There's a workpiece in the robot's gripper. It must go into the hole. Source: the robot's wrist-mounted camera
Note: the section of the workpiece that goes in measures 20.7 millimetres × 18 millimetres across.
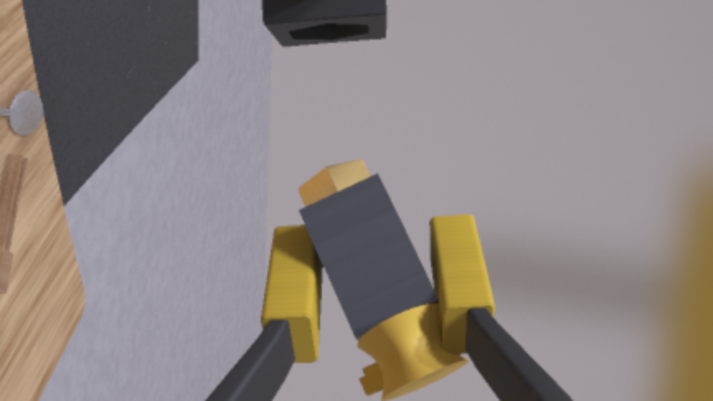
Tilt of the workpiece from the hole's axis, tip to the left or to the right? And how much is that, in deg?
20° left

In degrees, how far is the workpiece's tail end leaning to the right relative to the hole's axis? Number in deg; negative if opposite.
20

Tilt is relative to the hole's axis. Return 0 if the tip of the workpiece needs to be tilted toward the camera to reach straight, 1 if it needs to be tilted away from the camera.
0

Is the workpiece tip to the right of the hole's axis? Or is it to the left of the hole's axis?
Left

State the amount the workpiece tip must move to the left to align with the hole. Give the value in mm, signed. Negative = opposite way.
-2.1

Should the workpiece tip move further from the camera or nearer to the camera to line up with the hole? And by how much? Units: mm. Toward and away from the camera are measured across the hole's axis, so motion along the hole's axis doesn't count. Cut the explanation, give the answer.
9.1 mm nearer

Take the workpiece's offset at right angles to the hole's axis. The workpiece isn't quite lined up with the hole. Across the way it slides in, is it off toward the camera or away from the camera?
away

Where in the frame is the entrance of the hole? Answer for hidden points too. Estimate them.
x=329, y=32

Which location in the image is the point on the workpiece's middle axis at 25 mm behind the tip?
x=372, y=265

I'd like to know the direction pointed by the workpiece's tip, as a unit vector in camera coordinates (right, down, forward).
[-0.38, -0.88, 0.28]

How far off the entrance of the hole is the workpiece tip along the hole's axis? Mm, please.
36.3 mm

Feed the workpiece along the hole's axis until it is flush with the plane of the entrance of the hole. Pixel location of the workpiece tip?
x=321, y=39

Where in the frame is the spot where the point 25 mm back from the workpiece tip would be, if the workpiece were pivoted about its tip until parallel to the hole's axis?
x=339, y=276
